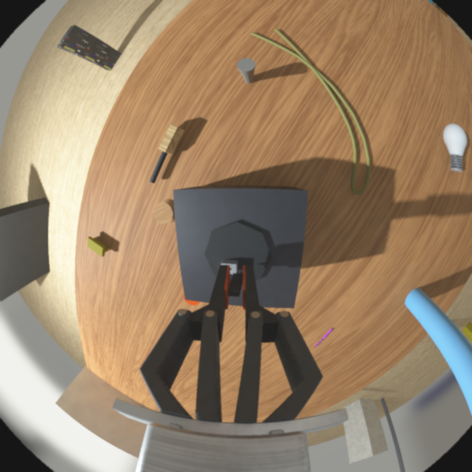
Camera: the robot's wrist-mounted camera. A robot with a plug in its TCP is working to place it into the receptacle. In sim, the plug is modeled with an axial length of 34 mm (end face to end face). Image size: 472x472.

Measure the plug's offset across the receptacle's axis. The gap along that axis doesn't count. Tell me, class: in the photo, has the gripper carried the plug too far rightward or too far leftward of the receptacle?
It has carried it too far rightward.
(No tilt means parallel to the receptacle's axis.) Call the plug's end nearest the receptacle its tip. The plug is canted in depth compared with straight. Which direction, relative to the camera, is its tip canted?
Away from the camera
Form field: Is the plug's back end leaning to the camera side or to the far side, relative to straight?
The back end leans 2° to the camera side.
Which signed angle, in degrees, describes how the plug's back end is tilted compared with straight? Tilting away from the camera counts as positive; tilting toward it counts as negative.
-2°
